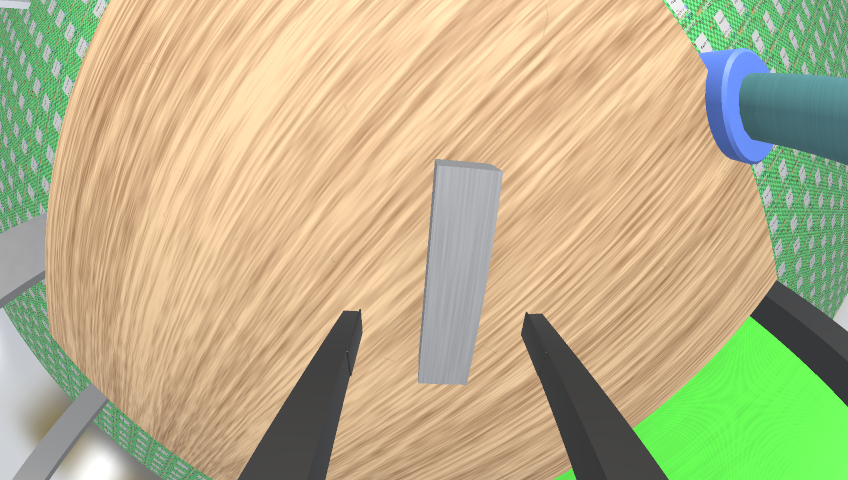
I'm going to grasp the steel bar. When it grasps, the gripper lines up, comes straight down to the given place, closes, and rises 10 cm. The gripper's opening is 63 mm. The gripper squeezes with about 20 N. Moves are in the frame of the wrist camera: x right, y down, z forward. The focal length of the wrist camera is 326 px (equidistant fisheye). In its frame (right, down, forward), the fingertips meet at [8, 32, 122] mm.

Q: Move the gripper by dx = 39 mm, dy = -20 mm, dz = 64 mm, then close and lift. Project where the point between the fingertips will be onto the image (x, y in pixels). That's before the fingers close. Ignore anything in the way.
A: [504, 261]

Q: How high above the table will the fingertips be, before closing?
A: 12 mm

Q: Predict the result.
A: A finger hits the steel bar on the way in.
